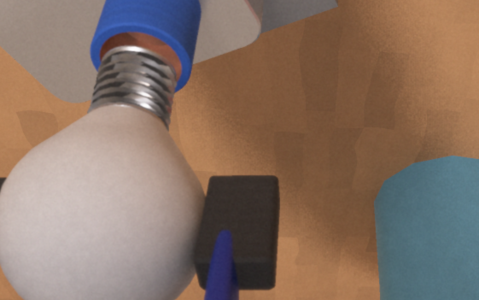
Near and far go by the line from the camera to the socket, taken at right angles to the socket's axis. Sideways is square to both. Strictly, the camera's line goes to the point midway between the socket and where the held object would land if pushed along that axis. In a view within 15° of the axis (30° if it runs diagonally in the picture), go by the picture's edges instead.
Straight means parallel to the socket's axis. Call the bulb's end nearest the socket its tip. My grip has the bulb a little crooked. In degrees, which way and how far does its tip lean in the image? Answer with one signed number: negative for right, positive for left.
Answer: 1.8°
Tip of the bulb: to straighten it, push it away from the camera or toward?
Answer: Away
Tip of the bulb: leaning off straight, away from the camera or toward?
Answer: Toward
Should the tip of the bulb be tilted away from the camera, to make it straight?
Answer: Yes
